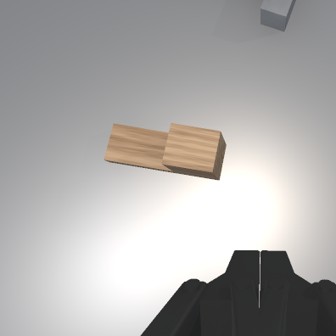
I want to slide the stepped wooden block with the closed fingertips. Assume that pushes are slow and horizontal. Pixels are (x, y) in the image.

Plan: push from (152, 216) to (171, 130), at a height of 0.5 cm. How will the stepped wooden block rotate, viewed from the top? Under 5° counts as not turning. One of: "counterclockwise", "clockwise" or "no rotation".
clockwise
